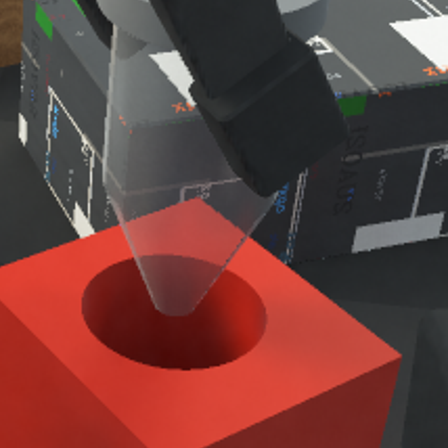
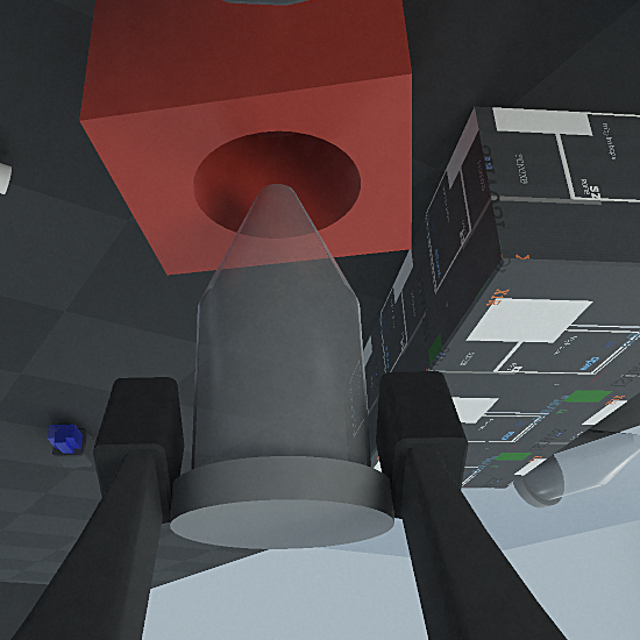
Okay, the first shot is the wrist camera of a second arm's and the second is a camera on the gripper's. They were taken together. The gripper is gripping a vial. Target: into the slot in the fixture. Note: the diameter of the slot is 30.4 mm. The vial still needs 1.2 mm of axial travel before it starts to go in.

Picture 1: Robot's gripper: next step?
It's lined up and straight, so push it straight in.
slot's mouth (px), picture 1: (173, 309)
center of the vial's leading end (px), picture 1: (174, 303)
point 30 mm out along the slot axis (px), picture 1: (192, 153)
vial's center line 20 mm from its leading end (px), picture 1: (186, 202)
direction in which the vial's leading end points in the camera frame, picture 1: [-0.04, 0.80, 0.60]
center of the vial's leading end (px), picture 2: (276, 195)
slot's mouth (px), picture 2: (276, 190)
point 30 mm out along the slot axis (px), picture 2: (280, 337)
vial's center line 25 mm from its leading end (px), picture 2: (278, 317)
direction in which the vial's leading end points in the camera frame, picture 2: [-0.01, -0.90, 0.44]
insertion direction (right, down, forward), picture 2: [-0.01, -0.90, 0.44]
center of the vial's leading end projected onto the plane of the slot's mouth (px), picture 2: (276, 190)
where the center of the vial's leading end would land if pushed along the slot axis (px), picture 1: (173, 309)
